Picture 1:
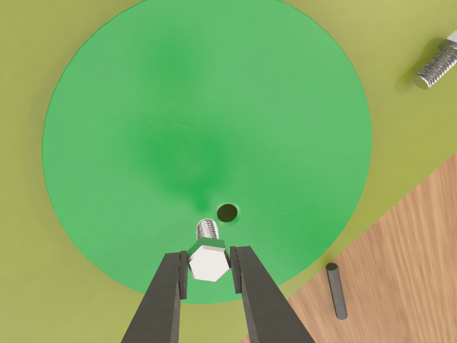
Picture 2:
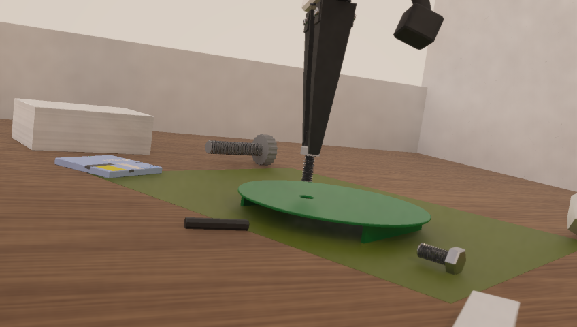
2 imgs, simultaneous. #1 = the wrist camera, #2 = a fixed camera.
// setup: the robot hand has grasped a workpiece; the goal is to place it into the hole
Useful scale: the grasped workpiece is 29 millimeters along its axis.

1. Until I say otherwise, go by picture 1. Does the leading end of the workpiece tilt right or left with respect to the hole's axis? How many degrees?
4° right
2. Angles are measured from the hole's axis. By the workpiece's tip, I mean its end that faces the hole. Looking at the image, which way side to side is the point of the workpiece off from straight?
Right
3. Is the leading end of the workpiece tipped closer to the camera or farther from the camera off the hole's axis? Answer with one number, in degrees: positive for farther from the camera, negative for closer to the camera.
1
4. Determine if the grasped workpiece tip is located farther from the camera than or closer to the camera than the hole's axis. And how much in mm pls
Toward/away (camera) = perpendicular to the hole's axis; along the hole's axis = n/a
2.6 mm closer
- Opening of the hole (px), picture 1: (227, 214)
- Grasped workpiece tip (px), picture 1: (206, 227)
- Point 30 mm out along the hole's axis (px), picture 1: (239, 247)
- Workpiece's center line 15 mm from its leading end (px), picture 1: (208, 245)
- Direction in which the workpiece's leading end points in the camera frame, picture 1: [-0.11, -0.32, 0.94]
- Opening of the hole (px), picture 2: (306, 197)
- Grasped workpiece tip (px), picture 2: (306, 181)
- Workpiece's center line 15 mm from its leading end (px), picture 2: (309, 163)
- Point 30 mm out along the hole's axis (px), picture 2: (311, 160)
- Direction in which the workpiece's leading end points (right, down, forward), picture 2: [-0.13, 0.99, 0.06]
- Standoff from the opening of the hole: 11.0 mm
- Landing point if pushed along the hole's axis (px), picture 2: (304, 194)
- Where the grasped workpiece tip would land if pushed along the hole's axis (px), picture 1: (204, 216)
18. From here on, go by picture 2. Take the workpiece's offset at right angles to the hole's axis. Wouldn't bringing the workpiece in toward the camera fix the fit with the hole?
Yes
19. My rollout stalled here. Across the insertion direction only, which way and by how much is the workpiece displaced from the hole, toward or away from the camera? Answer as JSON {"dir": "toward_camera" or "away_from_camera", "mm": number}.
{"dir": "away_from_camera", "mm": 11.5}
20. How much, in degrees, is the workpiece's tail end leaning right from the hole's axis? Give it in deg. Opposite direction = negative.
-1
